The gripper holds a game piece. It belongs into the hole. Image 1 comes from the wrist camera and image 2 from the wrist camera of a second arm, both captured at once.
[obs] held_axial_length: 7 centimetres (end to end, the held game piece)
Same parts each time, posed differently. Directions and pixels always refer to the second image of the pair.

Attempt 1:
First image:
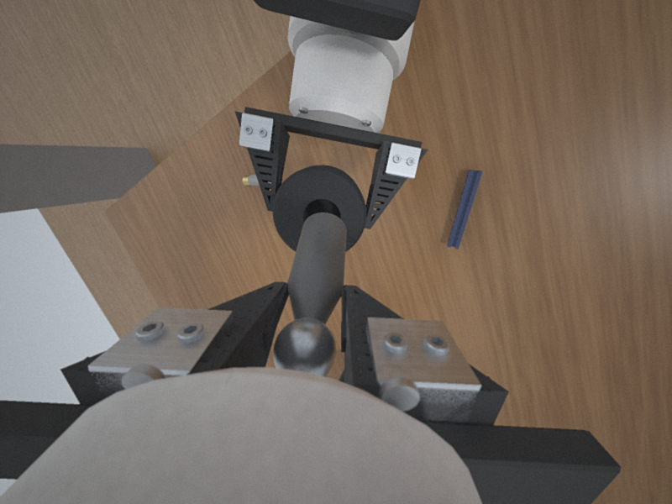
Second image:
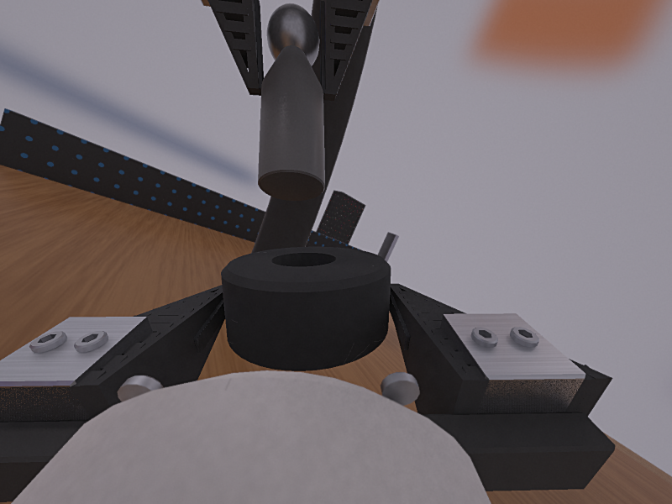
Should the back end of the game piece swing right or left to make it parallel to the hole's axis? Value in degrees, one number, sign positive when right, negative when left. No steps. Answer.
-2
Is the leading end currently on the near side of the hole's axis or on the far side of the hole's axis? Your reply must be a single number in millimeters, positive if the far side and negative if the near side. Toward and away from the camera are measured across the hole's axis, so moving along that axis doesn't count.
0
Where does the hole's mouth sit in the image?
(304, 258)

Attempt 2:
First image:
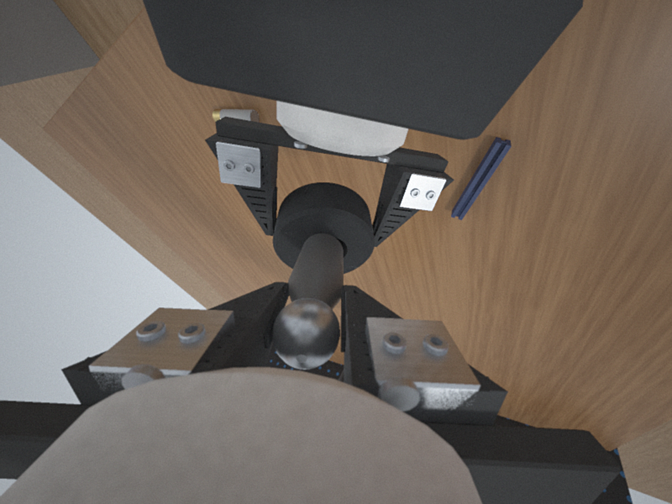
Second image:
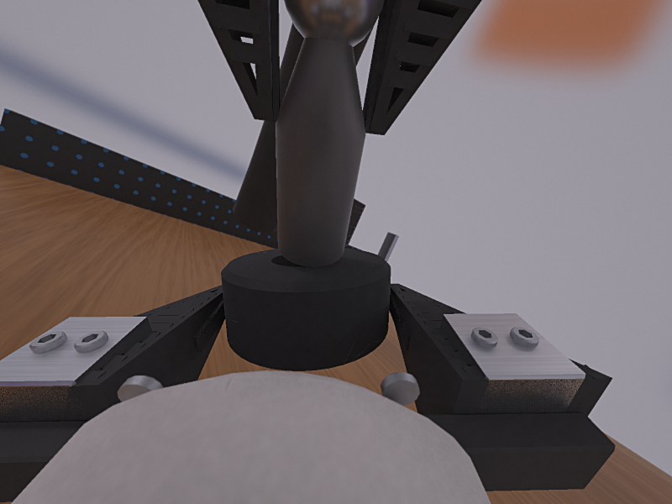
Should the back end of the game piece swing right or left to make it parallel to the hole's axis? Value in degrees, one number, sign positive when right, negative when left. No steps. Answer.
-4
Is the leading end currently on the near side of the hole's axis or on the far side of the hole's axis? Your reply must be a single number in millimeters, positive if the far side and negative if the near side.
-4
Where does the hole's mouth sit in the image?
(304, 258)

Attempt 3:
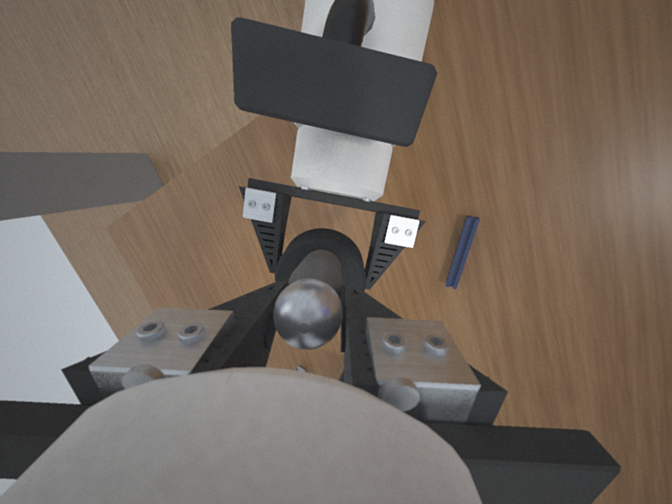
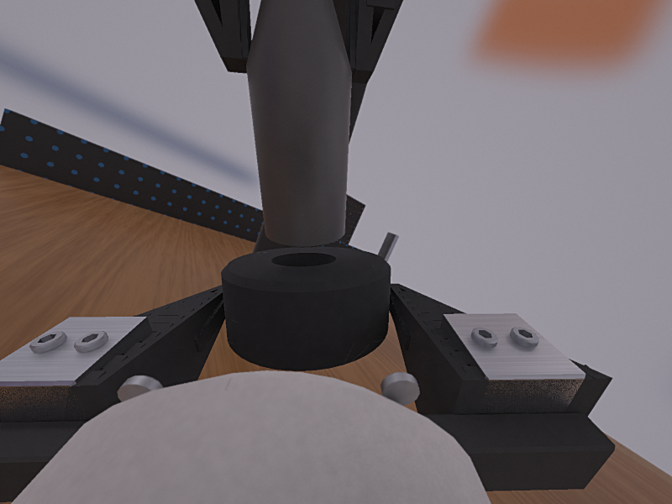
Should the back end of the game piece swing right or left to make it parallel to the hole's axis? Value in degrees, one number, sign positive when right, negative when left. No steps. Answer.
1
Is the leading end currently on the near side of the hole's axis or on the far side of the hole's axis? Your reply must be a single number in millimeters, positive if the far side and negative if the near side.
-16
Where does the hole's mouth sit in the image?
(304, 258)
